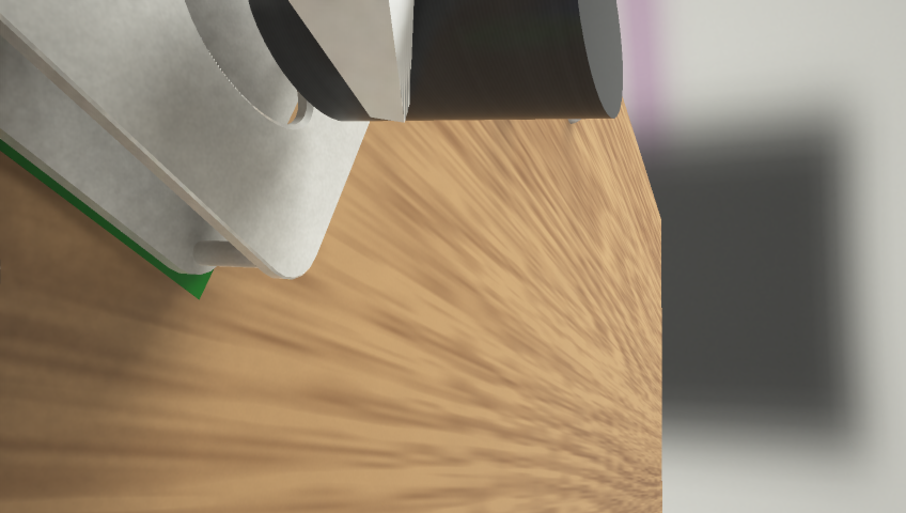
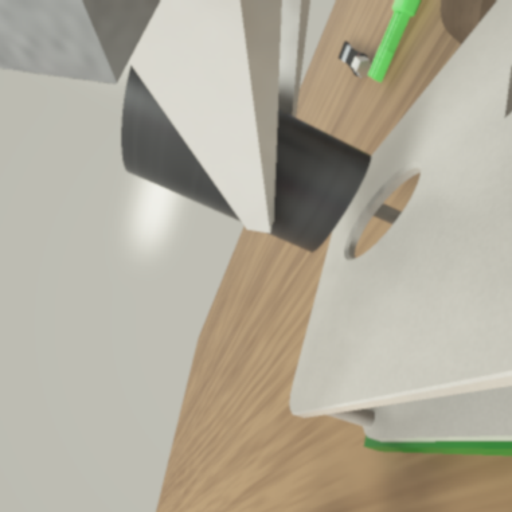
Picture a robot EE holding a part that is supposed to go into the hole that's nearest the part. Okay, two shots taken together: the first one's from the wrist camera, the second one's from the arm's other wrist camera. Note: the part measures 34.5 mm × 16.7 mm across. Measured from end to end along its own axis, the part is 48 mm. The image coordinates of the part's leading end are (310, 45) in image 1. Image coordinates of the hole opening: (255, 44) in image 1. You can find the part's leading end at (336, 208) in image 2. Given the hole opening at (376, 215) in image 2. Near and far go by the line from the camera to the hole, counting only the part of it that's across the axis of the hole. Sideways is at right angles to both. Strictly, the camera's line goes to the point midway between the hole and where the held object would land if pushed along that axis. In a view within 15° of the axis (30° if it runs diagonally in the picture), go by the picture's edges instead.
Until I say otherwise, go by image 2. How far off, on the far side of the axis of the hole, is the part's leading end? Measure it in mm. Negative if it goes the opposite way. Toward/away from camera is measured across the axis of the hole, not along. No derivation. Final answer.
1
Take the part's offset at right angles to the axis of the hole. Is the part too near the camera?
No
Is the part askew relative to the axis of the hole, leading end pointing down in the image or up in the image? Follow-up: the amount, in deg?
Down, 1.2 degrees
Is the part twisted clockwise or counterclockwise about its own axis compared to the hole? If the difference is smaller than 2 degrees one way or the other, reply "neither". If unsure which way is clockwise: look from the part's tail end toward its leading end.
Counterclockwise
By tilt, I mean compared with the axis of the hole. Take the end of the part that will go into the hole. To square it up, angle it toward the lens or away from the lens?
Away from the lens
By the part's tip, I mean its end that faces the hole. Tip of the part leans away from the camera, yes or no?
No
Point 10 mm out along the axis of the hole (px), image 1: (303, 37)
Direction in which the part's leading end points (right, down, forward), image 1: [-0.90, -0.08, 0.42]
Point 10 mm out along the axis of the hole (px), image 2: (339, 199)
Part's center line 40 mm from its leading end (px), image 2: (173, 132)
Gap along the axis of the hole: 9 mm
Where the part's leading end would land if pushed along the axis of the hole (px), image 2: (371, 223)
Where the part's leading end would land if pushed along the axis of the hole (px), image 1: (265, 50)
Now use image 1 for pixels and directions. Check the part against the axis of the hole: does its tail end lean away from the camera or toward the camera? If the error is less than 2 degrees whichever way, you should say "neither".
neither
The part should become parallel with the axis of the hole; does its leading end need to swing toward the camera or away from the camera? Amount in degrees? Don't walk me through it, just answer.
Toward, 1.1 degrees
